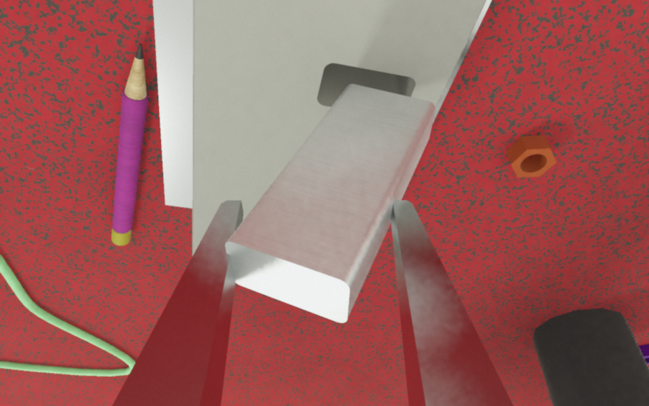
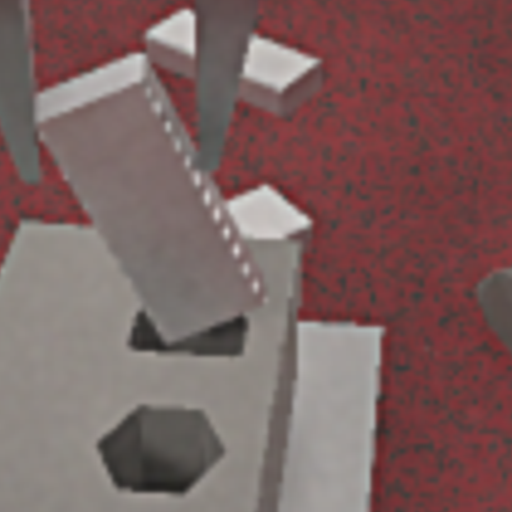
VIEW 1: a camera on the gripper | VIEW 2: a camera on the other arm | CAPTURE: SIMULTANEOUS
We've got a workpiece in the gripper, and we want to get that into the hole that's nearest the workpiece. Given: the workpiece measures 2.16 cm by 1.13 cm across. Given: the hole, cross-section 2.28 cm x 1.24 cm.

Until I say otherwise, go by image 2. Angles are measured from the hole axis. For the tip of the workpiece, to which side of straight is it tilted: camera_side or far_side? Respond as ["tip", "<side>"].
["tip", "camera_side"]
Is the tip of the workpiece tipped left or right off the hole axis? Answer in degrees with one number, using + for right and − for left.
+23
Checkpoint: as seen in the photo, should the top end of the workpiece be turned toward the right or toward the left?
right
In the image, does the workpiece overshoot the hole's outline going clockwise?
No.
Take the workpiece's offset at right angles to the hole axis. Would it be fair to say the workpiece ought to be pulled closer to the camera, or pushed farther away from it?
pushed
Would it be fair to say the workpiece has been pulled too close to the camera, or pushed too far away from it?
pulled
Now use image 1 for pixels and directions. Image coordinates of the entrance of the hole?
x=365, y=91
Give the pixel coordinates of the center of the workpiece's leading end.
x=387, y=113
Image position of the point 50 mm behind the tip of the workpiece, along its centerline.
x=297, y=263
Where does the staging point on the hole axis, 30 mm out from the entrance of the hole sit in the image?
x=374, y=178
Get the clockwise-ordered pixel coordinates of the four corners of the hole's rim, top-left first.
x=325, y=61, x=418, y=78, x=401, y=119, x=315, y=104
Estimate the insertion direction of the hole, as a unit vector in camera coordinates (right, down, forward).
[0.00, -0.74, 0.67]
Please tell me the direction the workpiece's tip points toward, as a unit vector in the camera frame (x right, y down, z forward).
[0.39, -0.63, 0.67]
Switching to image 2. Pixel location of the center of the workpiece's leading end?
x=214, y=307
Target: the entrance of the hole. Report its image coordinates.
x=189, y=332
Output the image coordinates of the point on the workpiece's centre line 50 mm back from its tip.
x=99, y=106
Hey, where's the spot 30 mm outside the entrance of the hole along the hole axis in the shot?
x=185, y=212
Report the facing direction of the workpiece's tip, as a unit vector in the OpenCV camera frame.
[0.34, 0.80, 0.49]
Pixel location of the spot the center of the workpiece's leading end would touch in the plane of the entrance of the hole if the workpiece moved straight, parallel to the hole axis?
x=214, y=334
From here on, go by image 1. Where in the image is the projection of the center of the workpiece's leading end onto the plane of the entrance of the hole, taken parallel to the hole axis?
x=385, y=95
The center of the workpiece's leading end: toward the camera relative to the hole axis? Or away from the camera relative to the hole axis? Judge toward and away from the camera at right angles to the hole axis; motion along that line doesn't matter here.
Away
